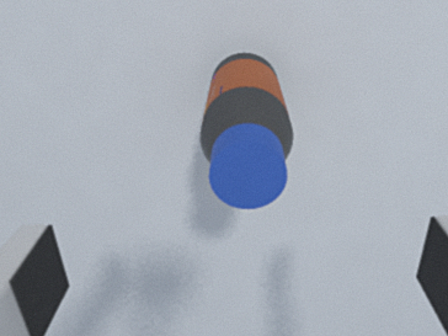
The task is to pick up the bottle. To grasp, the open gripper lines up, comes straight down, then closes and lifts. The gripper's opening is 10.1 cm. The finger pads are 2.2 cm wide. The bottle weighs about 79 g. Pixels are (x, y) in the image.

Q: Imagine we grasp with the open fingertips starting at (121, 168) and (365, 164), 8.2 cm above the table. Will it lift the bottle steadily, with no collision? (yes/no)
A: yes
